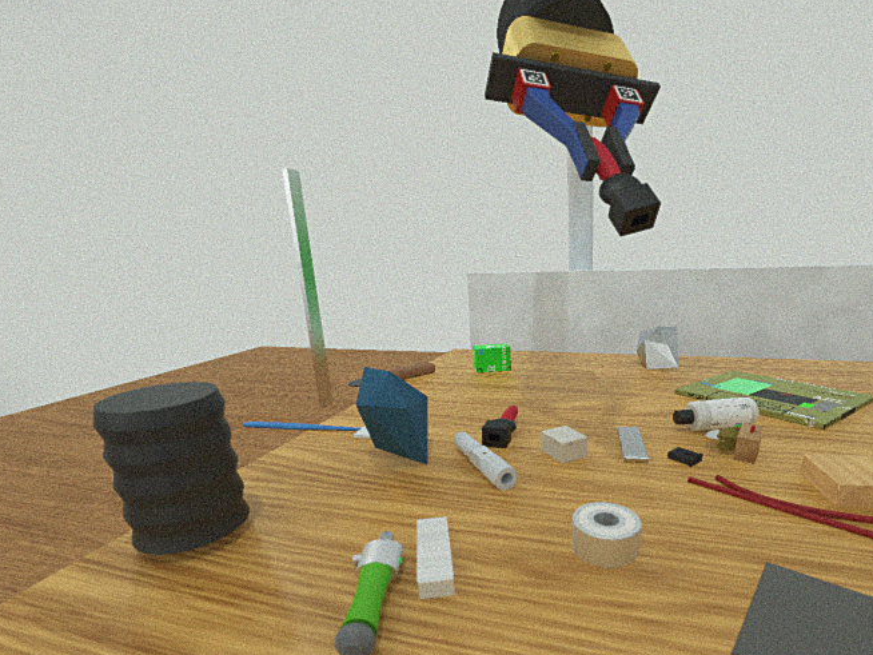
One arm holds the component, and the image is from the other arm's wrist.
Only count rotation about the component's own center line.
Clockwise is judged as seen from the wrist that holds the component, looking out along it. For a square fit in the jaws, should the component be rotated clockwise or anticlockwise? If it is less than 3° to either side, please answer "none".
Anticlockwise

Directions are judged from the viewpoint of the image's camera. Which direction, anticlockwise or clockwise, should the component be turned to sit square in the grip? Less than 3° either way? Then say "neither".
Clockwise

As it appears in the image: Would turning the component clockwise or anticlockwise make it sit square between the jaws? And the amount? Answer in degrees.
16° clockwise
